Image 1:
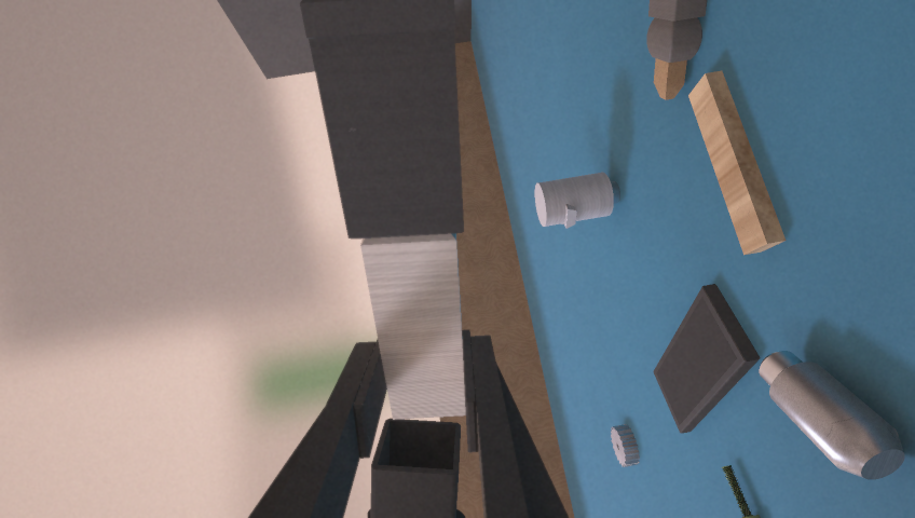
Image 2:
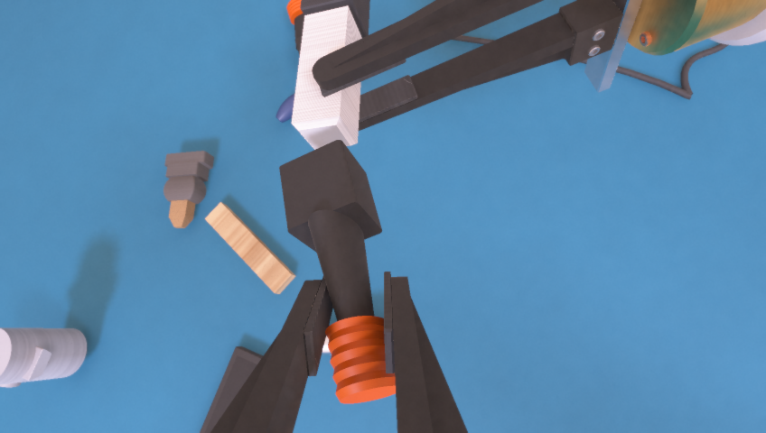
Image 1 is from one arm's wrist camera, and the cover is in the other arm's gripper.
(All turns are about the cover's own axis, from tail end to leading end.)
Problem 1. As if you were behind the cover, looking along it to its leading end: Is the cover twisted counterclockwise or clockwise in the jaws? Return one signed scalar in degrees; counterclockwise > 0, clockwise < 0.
19
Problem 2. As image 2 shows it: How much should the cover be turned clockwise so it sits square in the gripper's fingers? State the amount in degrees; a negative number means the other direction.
19
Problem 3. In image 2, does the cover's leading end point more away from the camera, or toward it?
away
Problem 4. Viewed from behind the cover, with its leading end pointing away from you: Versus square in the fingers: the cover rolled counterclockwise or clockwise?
counterclockwise
